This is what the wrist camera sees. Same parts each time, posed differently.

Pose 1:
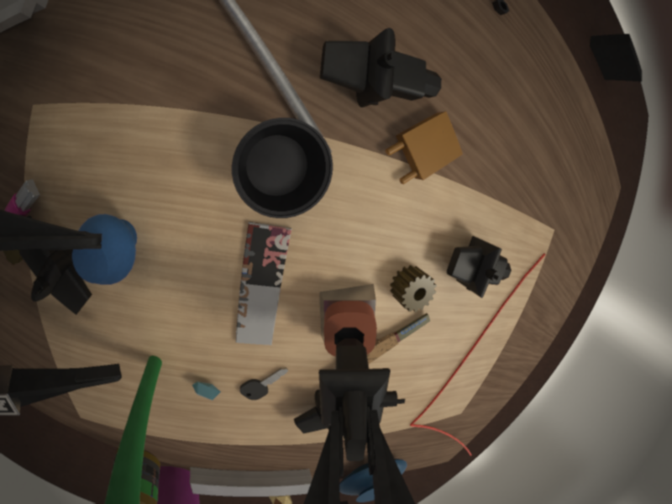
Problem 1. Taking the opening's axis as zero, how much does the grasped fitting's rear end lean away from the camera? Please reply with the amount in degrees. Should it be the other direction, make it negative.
0
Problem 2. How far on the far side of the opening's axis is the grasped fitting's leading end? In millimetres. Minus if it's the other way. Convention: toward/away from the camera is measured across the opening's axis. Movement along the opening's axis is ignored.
0.0
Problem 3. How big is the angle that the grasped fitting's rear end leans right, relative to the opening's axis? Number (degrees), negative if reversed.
0

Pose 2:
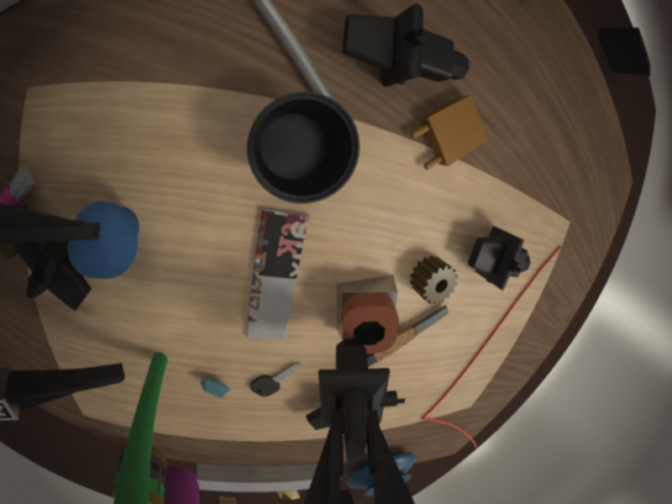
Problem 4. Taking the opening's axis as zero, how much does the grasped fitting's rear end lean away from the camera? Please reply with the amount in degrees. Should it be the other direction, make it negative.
-2
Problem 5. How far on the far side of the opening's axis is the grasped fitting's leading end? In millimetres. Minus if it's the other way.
7.3
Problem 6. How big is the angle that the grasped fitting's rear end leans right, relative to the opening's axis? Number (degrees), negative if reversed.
1

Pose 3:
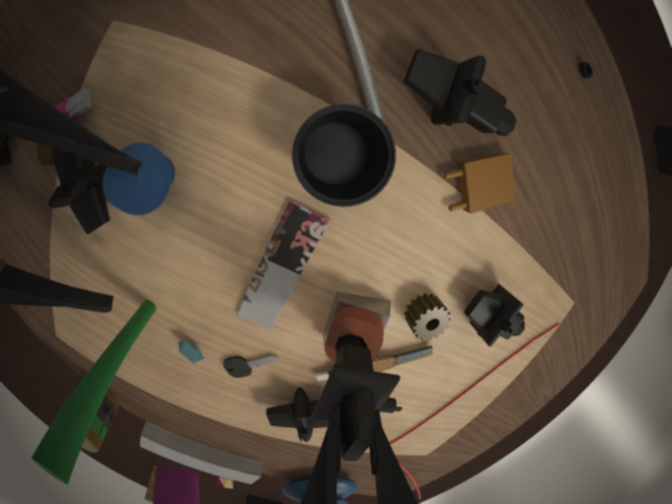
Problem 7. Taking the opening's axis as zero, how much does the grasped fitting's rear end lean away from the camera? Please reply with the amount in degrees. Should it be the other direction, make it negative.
2
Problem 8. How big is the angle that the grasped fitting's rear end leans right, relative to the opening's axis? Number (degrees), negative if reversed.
10

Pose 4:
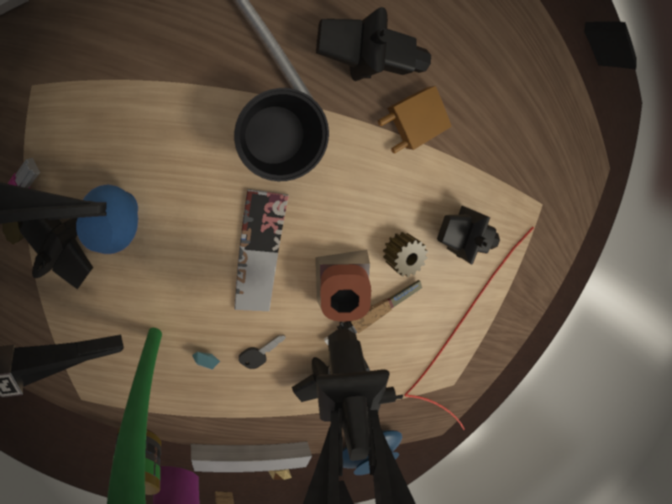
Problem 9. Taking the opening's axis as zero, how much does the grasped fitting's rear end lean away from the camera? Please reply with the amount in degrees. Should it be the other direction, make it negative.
7
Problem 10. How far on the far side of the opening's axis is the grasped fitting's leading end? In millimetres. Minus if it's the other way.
5.2
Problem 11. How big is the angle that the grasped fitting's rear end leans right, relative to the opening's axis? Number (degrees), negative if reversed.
3

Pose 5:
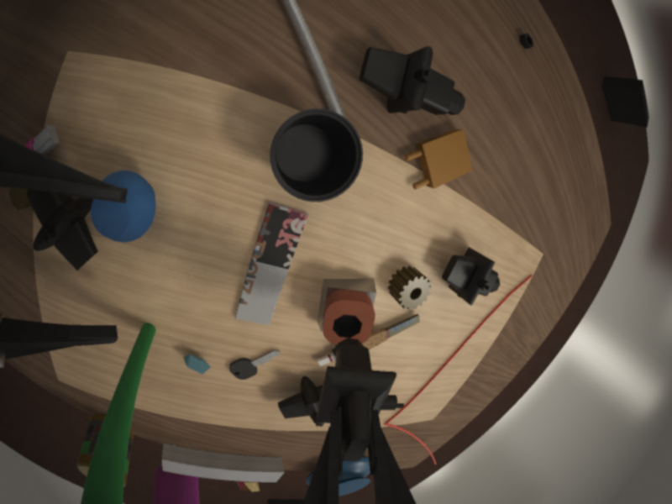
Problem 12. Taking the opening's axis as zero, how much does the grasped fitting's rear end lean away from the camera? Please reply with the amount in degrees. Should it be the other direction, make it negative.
0
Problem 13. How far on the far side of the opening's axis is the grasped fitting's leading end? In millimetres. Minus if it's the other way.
1.5
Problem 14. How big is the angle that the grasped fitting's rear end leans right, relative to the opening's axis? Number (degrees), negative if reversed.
0
